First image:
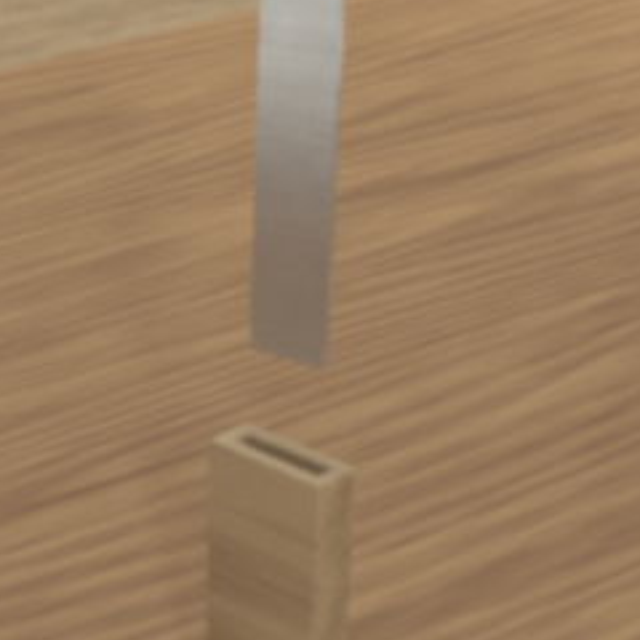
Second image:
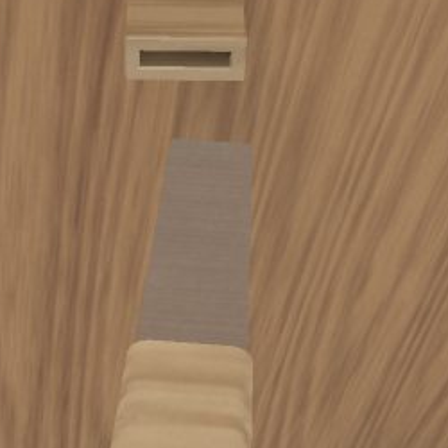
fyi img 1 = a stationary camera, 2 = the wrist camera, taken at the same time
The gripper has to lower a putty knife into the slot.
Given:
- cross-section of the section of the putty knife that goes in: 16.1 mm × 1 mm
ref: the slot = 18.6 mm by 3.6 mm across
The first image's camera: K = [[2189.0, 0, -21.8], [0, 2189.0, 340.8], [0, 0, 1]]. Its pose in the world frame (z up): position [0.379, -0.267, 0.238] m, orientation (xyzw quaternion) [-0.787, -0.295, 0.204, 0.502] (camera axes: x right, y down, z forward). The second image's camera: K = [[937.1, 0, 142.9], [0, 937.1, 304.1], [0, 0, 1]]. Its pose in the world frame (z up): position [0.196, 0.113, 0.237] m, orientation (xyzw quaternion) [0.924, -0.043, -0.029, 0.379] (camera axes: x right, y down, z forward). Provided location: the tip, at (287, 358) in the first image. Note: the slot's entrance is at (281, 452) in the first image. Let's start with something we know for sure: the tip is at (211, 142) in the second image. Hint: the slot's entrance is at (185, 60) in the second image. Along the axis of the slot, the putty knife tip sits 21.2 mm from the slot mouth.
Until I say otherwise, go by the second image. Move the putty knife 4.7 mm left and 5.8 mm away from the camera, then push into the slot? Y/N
No. That move goes the wrong way. Swing the putty knife's rear end 4° right and 6° away from the camera, pivoting on its tip. Move the putty knife 4.7 mm left and 5.8 mm toward the camera. Then slide it straight in.
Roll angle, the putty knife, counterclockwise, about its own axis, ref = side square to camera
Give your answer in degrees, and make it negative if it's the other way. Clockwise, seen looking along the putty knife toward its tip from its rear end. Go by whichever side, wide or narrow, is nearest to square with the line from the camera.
+2
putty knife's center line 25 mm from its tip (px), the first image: (293, 210)
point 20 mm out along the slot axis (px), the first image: (285, 346)
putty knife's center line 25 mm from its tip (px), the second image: (204, 212)
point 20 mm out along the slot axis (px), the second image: (186, 114)
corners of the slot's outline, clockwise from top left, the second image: (139, 51), (231, 53), (229, 68), (139, 67)
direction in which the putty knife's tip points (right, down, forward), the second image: [0.10, -0.62, 0.78]
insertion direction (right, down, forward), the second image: [0.02, -0.70, 0.71]
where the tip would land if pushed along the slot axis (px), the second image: (208, 83)
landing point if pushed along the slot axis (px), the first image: (283, 473)
